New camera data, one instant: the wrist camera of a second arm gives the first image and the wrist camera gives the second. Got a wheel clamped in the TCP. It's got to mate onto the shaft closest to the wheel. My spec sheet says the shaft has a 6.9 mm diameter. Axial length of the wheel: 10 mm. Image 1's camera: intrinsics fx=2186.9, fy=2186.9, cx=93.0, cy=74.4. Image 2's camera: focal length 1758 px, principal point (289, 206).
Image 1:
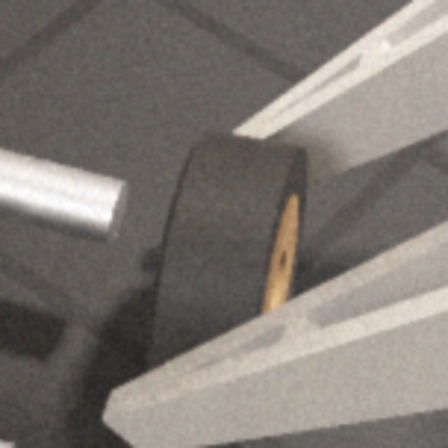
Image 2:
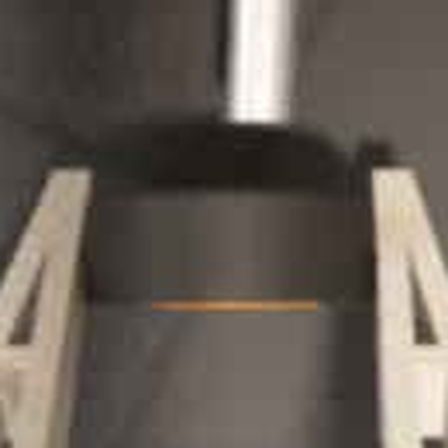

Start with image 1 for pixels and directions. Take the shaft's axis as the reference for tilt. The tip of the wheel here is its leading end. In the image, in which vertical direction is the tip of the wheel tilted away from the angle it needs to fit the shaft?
Down
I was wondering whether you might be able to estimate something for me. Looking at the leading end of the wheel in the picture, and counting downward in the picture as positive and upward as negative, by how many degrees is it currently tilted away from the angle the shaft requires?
+3.8°
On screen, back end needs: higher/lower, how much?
Lower, 3.8°
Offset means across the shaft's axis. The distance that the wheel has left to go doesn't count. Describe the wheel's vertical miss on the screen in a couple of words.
Too far down
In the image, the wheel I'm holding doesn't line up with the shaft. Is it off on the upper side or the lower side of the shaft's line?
lower
